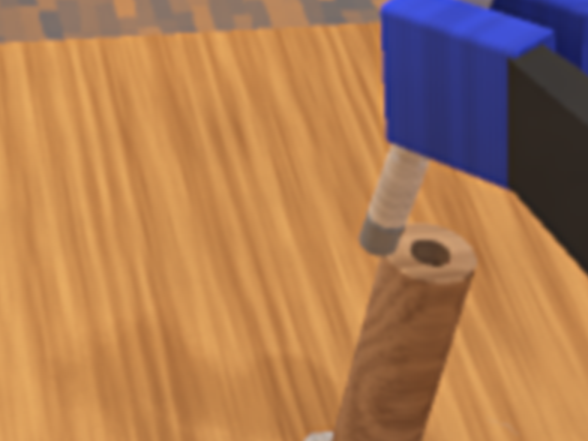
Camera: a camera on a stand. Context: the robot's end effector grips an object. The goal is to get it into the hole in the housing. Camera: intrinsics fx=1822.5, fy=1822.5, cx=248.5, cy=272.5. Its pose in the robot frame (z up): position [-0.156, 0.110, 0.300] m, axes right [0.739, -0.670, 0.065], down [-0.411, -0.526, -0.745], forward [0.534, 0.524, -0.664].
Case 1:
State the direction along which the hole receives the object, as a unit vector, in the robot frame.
[-0.09, 0.04, -1.00]
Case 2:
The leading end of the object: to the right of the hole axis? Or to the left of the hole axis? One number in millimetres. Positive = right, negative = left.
-10.5
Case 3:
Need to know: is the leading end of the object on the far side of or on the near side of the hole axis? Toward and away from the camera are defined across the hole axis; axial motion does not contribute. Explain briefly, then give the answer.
Leading end at (376, 245), hole at (430, 251)
Gap along the axis ≈ 12.5 mm
Pushed straight in, it lands at (363, 294)
Its miss has a component of 59.3 px to the near side
Scale that way ≈ 3.13 px/mm
Offset = 59.3 / 3.13 = 18.9 mm
Answer: Near side
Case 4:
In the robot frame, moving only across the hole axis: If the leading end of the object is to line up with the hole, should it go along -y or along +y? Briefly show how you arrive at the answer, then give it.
Move right ≈ 10.5 mm, along [0.56, -0.83, -0.08]
Move to the far side ≈ 18.9 mm, along [0.82, 0.56, -0.05]
y: 10.5 × -0.83 + 18.9 × 0.56 = 1.9 mm
Answer: +y
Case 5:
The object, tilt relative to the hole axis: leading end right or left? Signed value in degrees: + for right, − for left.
-4
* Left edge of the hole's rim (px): (410, 246)
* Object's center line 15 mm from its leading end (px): (396, 191)
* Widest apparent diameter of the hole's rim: 42 px
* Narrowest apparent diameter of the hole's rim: 25 px
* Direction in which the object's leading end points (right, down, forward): [-0.19, 0.64, 0.74]
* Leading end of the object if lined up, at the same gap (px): (445, 203)
